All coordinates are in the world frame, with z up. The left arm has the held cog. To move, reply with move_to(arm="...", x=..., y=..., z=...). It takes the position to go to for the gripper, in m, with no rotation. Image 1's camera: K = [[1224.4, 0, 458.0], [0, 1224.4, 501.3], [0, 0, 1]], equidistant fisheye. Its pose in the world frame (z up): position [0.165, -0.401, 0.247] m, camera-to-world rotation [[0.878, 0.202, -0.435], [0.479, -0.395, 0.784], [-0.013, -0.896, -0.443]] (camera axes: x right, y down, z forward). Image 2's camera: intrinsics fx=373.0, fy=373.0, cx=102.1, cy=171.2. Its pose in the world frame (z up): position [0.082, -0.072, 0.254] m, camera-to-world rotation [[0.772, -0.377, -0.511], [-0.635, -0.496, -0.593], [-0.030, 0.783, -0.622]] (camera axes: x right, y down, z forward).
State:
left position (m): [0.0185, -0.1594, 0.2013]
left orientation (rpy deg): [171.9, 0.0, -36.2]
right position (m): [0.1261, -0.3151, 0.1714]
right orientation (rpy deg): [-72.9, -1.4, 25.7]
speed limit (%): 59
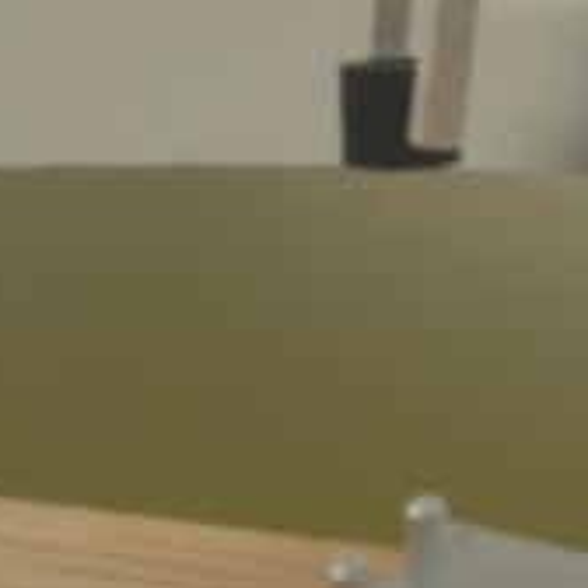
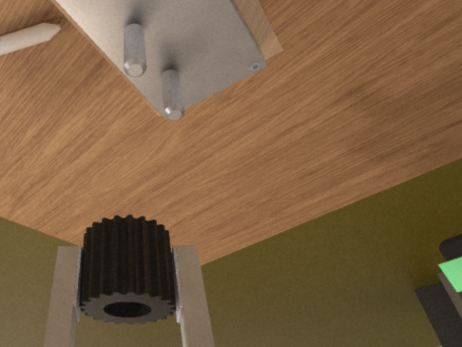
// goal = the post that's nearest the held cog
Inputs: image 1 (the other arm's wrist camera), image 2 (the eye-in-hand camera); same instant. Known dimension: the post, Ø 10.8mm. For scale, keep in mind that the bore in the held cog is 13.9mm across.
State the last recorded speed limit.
59%

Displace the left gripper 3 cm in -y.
move_to(arm="left", x=0.0185, y=-0.1894, z=0.2013)
